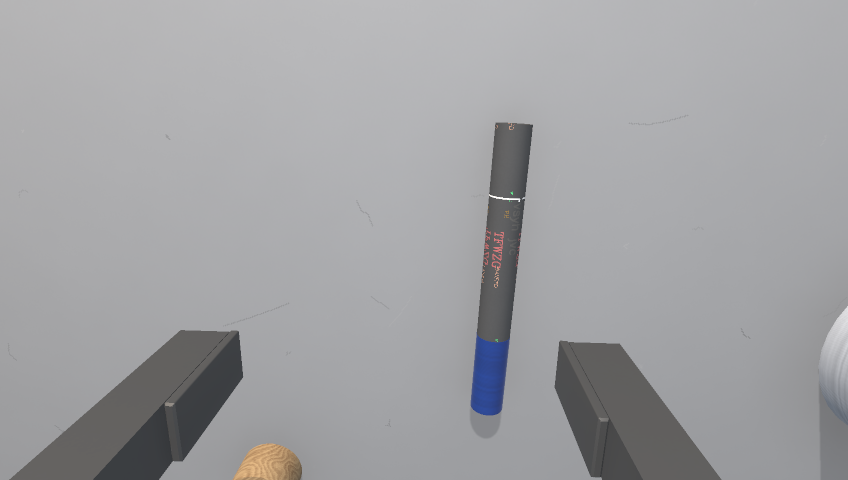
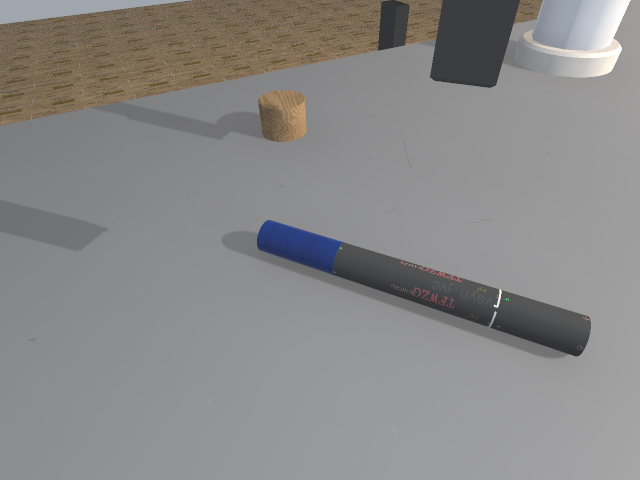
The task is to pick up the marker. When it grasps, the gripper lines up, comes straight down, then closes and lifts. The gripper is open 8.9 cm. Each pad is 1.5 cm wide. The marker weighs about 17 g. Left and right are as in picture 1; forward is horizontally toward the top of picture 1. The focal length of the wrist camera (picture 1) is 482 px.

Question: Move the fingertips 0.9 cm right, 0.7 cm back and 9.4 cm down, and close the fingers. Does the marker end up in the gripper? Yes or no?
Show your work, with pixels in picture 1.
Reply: Open fingertips: [340, 269] and [528, 274]
Their height above the table: 0.7 cm
Way in: clear.
The fingers overlap it by 0.9 cm from their tips.
Width at the pads: 1.5 cm
Once gripped, the pads press on it head-on.
Weight: about 17 g
Center of mass: [498, 277], 0.2 cm horizontally from the middle of where it's gripped
The pads can hold that.
Answer: Yes

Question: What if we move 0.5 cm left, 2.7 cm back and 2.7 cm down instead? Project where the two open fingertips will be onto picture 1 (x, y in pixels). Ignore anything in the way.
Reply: [266, 383] and [518, 391]

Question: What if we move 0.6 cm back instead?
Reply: [243, 371] and [555, 381]

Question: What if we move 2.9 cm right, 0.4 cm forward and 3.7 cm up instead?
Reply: [306, 427] and [745, 443]

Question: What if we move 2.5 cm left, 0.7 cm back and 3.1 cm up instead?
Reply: [83, 445] and [472, 459]

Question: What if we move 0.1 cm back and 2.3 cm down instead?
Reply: [269, 322] and [539, 330]

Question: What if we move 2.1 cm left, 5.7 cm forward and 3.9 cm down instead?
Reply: [208, 140] and [476, 145]

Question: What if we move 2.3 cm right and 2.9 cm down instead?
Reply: [342, 312] and [605, 319]
